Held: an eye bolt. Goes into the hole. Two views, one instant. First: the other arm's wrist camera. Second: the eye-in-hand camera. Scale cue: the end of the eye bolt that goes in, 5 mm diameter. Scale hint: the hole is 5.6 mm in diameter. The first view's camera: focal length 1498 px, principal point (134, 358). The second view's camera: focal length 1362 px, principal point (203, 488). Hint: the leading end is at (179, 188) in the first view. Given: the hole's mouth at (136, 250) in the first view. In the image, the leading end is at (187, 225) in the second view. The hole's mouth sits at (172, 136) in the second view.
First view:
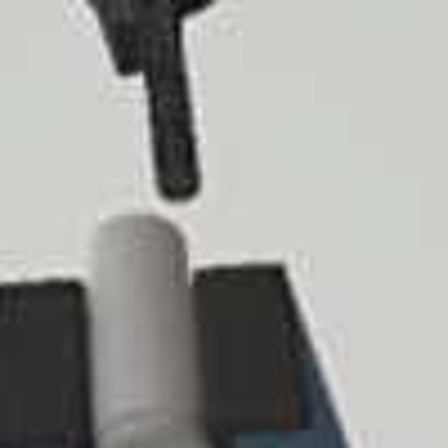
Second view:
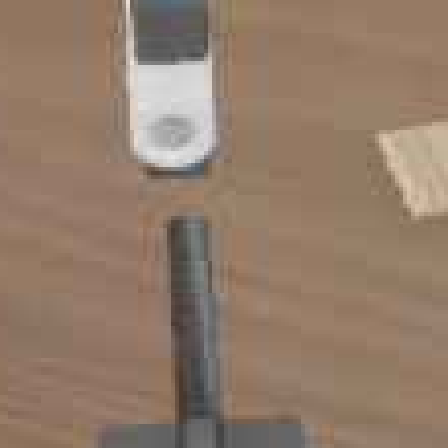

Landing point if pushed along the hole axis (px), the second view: (183, 165)
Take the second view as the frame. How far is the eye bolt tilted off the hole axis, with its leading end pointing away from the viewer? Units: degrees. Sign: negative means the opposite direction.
0.5
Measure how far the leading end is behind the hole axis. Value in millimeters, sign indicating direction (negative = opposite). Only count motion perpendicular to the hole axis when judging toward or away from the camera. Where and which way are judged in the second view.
5
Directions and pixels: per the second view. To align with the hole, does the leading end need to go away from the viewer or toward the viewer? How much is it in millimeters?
Toward, 5 mm
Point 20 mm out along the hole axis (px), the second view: (178, 265)
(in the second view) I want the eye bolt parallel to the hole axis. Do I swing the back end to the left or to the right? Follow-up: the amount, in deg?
Left, 0.3°
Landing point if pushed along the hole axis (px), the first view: (186, 254)
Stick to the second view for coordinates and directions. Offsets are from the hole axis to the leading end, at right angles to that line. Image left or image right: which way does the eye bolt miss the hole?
Image right
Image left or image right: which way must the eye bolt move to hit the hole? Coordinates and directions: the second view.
Image left
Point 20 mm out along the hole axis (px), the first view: (126, 117)
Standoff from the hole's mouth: 10 mm
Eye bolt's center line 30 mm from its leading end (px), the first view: (158, 13)
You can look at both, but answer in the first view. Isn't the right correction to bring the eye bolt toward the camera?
Yes
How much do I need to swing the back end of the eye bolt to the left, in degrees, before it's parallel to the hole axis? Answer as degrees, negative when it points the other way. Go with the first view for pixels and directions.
-0.5
